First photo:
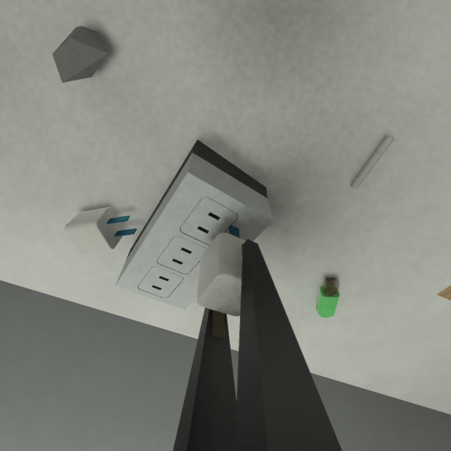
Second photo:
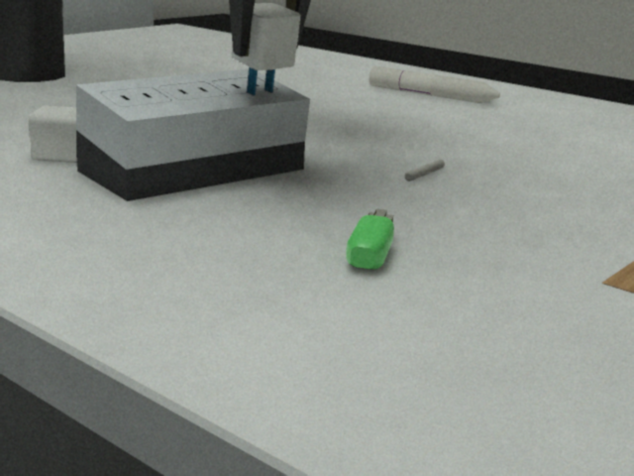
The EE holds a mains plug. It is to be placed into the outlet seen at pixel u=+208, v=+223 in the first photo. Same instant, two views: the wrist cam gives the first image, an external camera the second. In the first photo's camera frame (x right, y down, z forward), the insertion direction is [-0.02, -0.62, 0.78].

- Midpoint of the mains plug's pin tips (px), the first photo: [228, 233]
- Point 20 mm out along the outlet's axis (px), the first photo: [206, 246]
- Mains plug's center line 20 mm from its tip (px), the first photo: [229, 257]
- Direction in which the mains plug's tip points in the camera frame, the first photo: [-0.03, -0.63, 0.78]
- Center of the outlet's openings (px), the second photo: [245, 85]
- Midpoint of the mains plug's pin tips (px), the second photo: [259, 93]
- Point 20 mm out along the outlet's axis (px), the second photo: [248, 50]
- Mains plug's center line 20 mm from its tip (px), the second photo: [263, 58]
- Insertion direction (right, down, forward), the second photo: [-0.12, 0.89, 0.45]
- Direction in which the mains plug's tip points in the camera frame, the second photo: [-0.13, 0.88, 0.45]
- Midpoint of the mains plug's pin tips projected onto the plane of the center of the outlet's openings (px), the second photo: [259, 93]
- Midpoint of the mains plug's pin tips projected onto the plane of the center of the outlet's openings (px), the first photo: [228, 233]
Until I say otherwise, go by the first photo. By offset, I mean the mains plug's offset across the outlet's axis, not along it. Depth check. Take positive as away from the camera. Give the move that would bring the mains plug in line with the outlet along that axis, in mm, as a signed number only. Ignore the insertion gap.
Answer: -8.0
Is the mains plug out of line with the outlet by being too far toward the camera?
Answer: No
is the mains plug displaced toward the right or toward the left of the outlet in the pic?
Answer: toward the right
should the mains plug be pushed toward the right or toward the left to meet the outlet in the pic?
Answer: toward the left
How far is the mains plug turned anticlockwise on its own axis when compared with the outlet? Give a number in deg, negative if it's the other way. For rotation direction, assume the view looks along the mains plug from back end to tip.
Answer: 4
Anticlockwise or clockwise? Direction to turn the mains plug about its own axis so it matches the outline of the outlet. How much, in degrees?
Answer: 4 degrees clockwise
